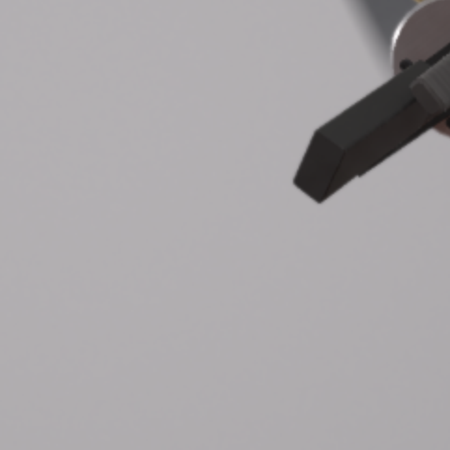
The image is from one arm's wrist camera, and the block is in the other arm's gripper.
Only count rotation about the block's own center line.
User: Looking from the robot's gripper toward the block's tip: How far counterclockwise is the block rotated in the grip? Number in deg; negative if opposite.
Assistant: -21.6
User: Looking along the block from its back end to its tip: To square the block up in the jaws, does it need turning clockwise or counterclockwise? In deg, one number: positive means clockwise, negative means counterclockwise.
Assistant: -21.6
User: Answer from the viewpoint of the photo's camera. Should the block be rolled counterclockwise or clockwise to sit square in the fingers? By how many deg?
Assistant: 21.6° clockwise
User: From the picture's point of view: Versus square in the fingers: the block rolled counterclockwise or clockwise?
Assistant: counterclockwise
